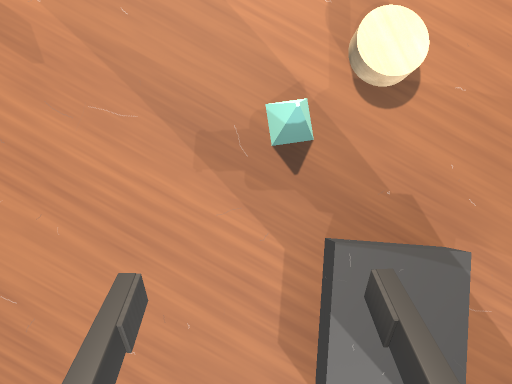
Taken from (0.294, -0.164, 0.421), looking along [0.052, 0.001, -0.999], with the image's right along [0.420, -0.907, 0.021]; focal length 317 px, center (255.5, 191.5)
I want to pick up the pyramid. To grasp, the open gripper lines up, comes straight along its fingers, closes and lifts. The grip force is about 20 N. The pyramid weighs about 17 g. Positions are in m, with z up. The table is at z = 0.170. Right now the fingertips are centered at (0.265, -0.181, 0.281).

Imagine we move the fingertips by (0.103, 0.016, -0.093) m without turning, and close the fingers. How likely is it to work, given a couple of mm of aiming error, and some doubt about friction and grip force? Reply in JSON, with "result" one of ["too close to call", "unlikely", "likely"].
{"result": "likely"}

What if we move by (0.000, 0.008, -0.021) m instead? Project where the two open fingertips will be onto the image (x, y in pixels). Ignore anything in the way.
(144, 269) and (337, 266)
